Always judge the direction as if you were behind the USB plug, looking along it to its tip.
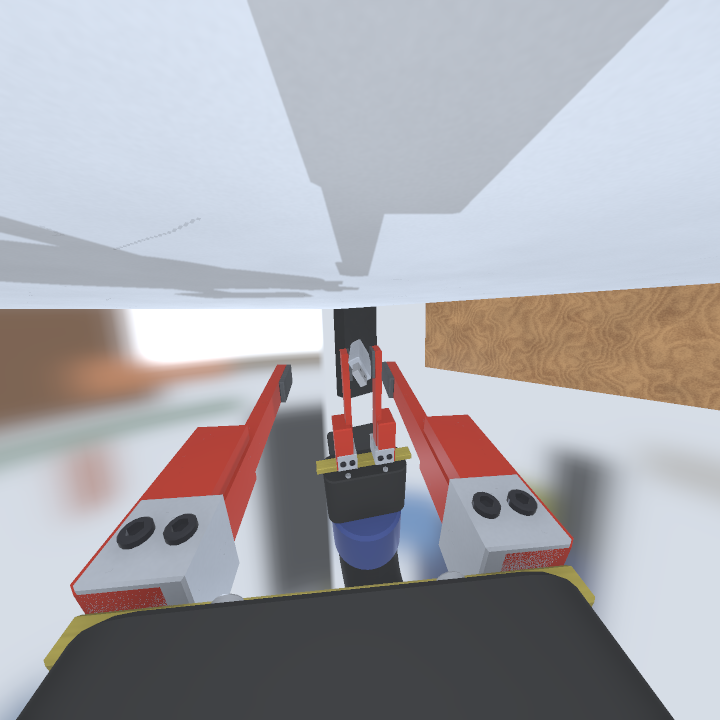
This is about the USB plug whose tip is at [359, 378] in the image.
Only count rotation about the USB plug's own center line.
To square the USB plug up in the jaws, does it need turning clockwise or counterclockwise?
counterclockwise
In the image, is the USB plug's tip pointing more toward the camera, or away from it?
toward
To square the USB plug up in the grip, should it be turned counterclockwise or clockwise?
counterclockwise
